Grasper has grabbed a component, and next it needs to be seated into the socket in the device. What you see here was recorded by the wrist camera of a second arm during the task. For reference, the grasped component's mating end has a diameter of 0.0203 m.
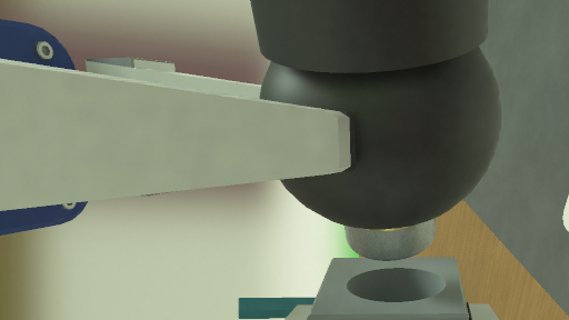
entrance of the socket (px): [396, 283]
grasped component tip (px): [391, 236]
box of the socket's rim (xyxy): [346, 268, 445, 302]
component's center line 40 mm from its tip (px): [375, 54]
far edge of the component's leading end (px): [390, 215]
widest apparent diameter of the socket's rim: 99 px
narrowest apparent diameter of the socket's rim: 34 px
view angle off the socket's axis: 70 degrees
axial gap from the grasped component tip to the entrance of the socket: 0.0114 m
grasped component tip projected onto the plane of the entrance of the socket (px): [392, 284]

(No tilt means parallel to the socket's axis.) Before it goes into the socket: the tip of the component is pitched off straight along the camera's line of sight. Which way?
Away from the lens

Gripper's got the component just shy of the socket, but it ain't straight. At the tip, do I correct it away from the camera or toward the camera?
Toward

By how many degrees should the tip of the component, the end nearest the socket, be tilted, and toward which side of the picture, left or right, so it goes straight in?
3° to the left
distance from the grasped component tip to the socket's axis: 0.0009 m
